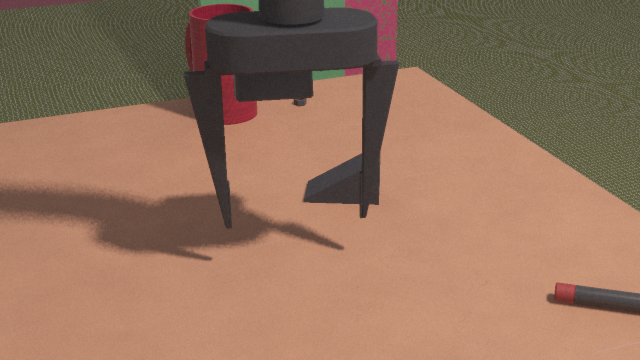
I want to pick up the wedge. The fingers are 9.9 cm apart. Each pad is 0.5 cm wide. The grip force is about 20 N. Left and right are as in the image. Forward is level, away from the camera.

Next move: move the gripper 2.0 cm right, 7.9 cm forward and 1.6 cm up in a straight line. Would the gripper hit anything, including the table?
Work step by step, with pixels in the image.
Path of the gripper's tip: (296, 222) to (322, 160)
Height above the table: 3.3 cm to 4.9 cm
Nothing is in the way.
Answer: No
